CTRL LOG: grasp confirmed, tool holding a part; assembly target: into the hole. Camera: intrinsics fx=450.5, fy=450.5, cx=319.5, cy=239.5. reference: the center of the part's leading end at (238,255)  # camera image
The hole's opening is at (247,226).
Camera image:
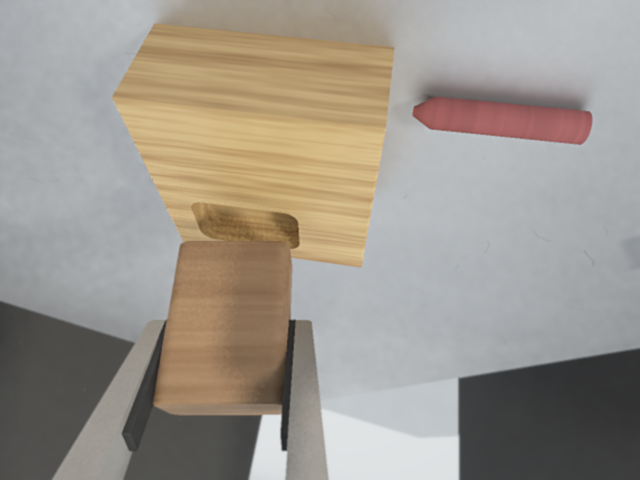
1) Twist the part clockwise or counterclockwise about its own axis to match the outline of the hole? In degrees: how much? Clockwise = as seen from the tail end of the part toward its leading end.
0 deg
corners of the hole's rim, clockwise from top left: (187,200), (297,214), (300,250), (203,237)
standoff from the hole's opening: 11.9 mm
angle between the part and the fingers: 27 deg
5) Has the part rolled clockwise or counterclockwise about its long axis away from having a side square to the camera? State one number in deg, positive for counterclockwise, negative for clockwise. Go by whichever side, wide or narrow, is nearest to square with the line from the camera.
11
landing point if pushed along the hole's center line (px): (246,227)
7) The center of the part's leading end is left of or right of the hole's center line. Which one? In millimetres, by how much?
0.1 mm left
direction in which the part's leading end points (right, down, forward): [0.00, -0.88, 0.48]
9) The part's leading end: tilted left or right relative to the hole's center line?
left
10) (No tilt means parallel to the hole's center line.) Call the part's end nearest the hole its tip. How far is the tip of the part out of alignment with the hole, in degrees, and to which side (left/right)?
9 degrees, left
